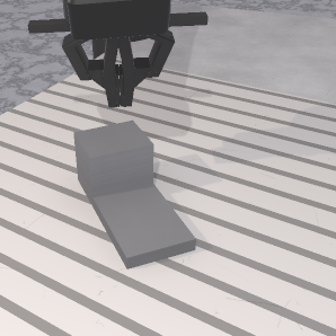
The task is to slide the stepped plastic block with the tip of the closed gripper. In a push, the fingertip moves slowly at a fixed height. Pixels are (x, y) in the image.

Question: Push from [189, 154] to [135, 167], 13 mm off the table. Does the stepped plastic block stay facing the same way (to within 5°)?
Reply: No
